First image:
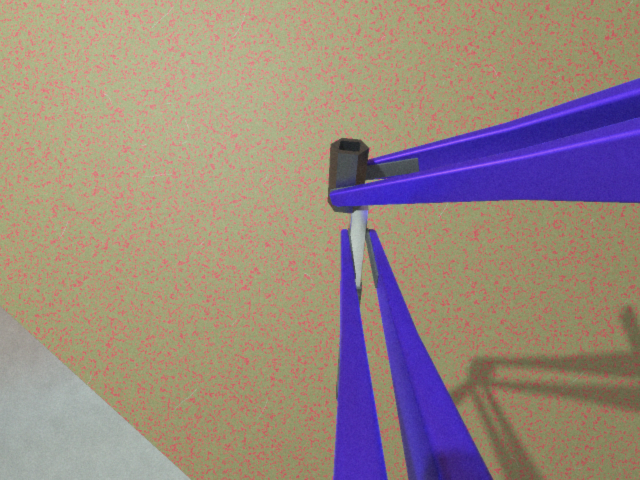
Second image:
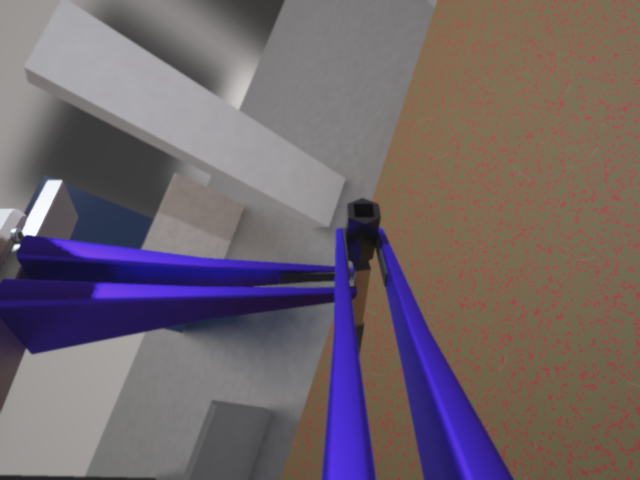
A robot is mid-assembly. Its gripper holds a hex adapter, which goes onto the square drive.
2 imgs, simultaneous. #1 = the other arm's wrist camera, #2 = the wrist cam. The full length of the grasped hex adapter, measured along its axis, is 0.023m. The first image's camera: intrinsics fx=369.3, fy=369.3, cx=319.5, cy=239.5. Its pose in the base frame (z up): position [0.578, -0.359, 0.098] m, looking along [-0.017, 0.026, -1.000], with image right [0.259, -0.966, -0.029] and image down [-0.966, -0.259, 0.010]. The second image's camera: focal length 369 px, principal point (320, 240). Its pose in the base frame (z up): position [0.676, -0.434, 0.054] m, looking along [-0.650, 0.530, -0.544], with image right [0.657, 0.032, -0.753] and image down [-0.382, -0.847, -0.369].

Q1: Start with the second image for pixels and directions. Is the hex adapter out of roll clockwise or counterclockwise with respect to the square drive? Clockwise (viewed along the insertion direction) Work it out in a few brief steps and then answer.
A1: Across its leading end, its midline runs from (343, 252) to (372, 252)
Matched to the square drive, that would run from (344, 254) to (371, 251)
So it's rolled about 9° clockwise
=> Clockwise
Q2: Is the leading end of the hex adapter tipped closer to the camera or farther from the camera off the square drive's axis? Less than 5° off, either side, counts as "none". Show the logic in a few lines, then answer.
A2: Leading end at (357, 252)
20 mm back along its center line: (363, 216)
If it were straight, that would be at (361, 215)
The difference has a component of 0.9 px closer to the camera
At about 1.99 px/mm, that's 0.9 / 1.99 = 0.5 mm
Its tail end leans asin(0.5 / 20) = 1° that way, so its leading end points farther from the camera
=> none
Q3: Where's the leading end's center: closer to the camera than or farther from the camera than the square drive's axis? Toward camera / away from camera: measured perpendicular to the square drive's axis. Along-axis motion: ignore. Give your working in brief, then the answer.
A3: The second image: leading end at (357, 252), square drive at (361, 264)
The first image: leading end at (344, 204), square drive at (359, 205)
Let g be the gap along the axis, d the offset away from the second image's camera, and s the offset to the right in the second image
s ≈ -1.6 mm
In the second image it looks 4.2 mm out along the axis: 0.63 g + 0.78 d + 0.01 s = 4.2
In the first image it looks -5.3 mm across the axis (right is positive): -0.98 d + 0.19 s = -5.3
Solving: g = 0.4 mm, d = 5.1 mm
=> Farther
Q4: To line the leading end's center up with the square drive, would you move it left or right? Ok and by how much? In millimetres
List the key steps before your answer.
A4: Leading end at (357, 252), square drive at (361, 264)
Gap along the axis ≈ 0.3 mm
Pushed straight on, it lands at (357, 253)
Its miss has a component of 4.3 px left
Scale that way ≈ 2.62 px/mm
Offset = 4.3 / 2.62 = 1.6 mm
=> Right, 1.6 mm
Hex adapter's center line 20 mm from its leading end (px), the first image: (349, 154)
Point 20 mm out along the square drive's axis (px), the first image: (363, 156)
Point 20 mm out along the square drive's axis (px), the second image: (365, 227)
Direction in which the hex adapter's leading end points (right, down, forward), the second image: [-0.01, 0.65, 0.76]
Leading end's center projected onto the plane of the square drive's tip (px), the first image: (344, 205)
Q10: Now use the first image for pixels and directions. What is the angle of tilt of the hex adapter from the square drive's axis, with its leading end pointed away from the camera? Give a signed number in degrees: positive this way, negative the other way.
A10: -1
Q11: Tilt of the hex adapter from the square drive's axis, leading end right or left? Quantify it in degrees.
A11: Left, 1°
